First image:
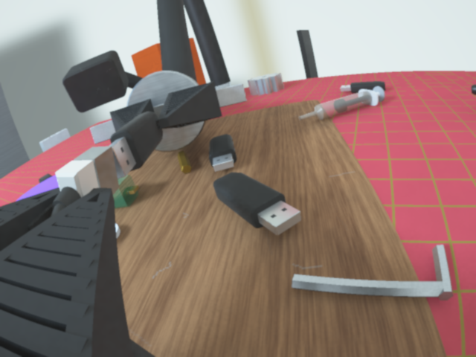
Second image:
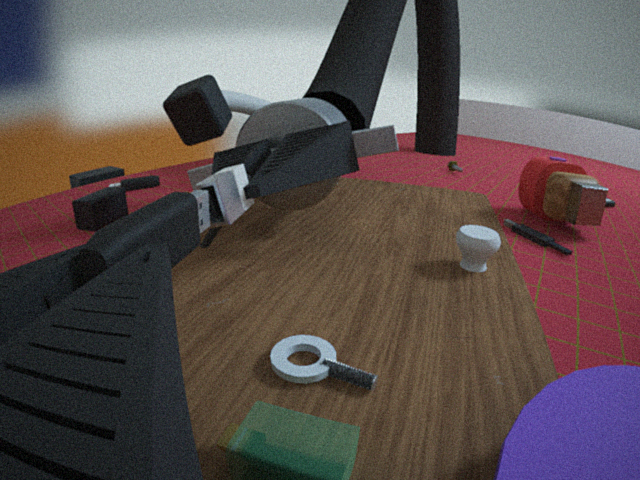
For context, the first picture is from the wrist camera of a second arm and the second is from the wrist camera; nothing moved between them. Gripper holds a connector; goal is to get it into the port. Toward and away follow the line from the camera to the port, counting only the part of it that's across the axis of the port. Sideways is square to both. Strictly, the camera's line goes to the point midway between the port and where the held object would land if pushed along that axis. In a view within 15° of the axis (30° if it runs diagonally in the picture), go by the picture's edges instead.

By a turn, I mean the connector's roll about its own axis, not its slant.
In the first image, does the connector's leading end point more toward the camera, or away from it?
toward
